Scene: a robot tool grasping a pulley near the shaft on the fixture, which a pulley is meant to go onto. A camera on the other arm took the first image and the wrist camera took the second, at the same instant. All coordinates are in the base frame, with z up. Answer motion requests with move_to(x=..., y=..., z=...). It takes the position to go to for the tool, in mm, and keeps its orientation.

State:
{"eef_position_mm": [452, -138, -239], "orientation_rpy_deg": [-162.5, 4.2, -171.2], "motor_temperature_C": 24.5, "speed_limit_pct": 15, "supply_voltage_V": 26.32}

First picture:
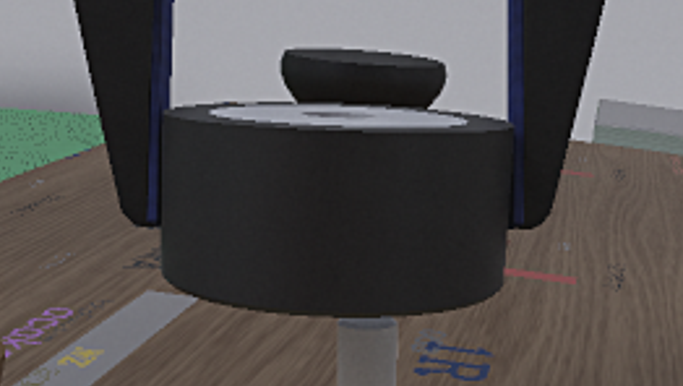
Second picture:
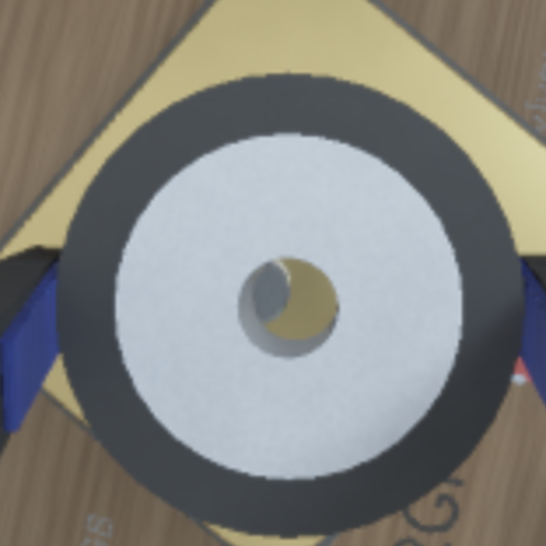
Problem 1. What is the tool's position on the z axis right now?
-239
